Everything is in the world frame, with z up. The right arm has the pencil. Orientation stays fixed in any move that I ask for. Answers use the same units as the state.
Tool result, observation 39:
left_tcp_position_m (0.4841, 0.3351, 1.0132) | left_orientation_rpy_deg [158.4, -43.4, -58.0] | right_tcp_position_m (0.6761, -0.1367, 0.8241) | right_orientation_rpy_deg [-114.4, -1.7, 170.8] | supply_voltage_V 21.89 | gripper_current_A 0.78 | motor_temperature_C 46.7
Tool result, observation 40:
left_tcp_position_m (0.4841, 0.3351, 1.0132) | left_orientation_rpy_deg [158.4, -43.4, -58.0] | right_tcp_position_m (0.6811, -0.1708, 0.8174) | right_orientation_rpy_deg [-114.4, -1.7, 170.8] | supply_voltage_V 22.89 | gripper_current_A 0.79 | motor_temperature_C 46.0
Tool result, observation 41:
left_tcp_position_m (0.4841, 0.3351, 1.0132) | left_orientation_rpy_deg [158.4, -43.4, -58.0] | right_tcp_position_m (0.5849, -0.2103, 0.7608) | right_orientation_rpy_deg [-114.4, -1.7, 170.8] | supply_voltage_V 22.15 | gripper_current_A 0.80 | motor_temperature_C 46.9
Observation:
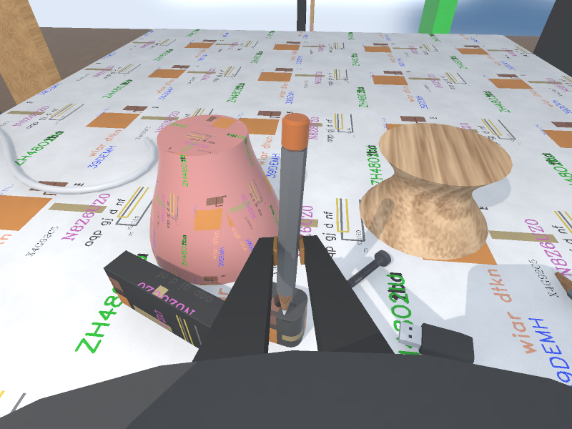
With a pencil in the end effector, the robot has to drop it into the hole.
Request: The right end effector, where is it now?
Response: (0.5849, -0.2103, 0.7608)
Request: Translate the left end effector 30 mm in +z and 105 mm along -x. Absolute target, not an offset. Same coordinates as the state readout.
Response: (0.3791, 0.3351, 1.0432)
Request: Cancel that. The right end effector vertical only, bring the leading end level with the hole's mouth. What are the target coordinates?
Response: (0.5849, -0.2103, 0.7594)
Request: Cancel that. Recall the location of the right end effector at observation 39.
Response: (0.6761, -0.1367, 0.8241)
